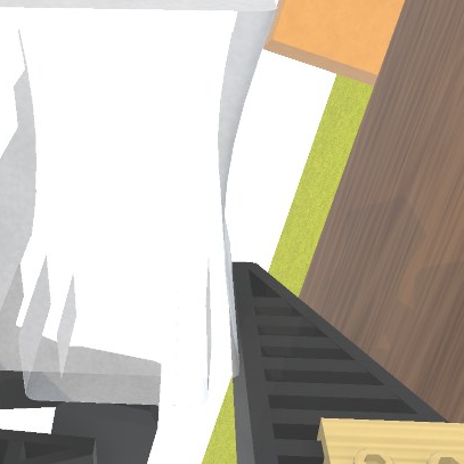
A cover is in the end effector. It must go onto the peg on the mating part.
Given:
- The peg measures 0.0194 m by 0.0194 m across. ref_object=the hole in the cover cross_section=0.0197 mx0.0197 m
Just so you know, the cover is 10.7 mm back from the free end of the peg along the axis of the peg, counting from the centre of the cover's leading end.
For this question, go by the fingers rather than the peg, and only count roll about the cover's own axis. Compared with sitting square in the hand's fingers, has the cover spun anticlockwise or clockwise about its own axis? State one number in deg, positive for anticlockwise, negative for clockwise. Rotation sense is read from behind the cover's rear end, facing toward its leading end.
0
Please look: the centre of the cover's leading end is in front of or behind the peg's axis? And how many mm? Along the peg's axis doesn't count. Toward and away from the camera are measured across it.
In front, 4.3 mm
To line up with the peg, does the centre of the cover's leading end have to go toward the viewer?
No
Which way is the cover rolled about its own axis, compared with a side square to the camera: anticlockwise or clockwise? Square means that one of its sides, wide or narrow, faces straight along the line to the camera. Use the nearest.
Clockwise
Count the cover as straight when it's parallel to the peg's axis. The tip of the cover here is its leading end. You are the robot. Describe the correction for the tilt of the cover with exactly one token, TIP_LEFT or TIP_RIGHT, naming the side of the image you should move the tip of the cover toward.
TIP_LEFT
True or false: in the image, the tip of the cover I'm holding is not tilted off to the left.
True
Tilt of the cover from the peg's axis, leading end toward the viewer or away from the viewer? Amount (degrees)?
Away, 1°
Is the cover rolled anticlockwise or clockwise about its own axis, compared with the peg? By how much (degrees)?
0°
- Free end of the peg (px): (113, 377)
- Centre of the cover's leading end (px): (122, 348)
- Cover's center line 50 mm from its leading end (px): (115, 66)
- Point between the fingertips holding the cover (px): (125, 279)
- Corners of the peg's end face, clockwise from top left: (79, 345), (153, 360), (150, 411), (69, 395)
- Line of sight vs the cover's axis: 52°
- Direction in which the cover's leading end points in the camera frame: [0.00, 0.81, 0.59]
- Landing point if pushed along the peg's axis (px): (112, 391)
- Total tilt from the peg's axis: 12°
